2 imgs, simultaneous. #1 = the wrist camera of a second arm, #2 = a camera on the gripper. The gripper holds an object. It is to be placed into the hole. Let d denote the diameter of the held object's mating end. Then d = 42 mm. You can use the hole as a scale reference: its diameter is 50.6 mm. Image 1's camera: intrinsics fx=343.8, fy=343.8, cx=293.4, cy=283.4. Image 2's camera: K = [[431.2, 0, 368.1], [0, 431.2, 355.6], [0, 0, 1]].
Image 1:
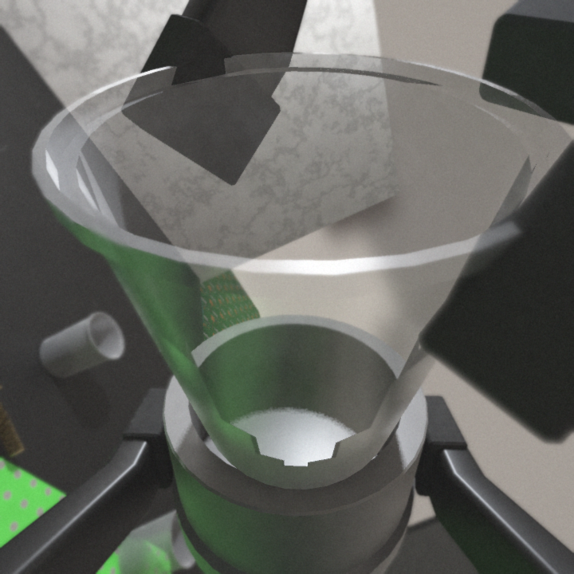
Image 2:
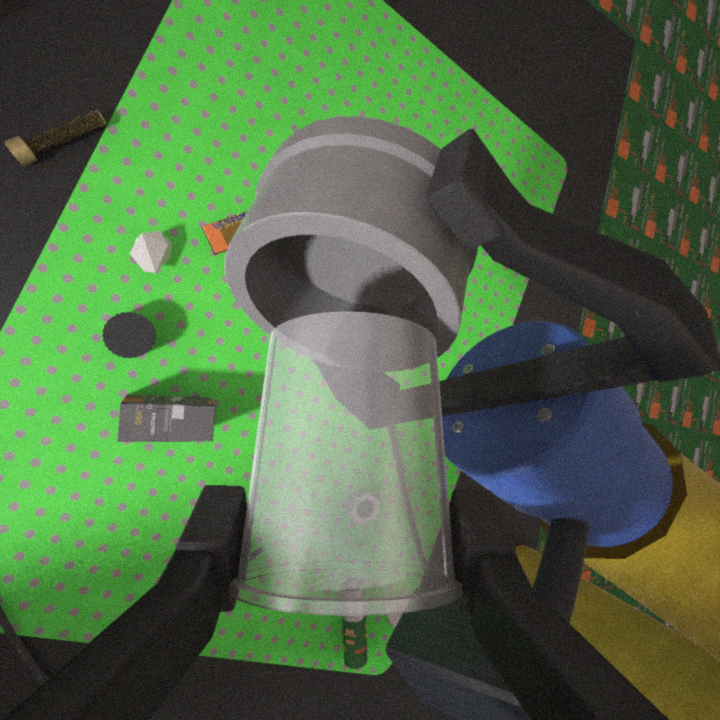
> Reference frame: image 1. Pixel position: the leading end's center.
(298, 380)
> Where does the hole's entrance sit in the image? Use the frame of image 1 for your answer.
(295, 381)
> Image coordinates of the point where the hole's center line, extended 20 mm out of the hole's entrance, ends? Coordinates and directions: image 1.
(297, 312)
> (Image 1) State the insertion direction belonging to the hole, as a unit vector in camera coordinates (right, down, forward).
[-0.01, 0.89, 0.46]
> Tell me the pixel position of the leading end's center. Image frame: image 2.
(353, 345)
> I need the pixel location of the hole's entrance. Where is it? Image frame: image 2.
(339, 310)
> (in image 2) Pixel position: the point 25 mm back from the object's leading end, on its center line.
(350, 443)
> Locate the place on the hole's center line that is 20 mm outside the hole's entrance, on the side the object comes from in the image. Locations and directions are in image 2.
(317, 376)
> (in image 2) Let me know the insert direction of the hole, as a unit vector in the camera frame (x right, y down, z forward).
[0.23, -0.83, 0.50]
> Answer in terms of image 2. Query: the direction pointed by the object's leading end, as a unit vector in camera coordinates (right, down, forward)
[0.01, -0.95, 0.31]
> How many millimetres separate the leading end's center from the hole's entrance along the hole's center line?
6.8 mm
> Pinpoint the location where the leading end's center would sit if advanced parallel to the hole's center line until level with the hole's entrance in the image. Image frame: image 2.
(359, 324)
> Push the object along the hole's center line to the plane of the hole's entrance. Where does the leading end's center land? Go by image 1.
(297, 403)
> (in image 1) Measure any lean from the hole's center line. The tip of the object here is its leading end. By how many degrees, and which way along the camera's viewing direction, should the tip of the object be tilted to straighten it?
17.9° toward the camera
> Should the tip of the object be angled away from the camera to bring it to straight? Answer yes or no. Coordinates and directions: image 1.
no
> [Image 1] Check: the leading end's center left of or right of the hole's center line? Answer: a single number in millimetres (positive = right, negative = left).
0.7
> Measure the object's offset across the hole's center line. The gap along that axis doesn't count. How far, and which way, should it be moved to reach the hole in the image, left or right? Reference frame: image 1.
0.7 mm left
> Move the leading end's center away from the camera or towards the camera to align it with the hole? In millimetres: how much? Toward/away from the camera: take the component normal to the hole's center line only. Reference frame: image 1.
6.8 mm away
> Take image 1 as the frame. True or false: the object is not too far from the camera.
True
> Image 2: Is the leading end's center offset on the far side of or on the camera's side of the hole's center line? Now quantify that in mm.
3.1 mm to the far side
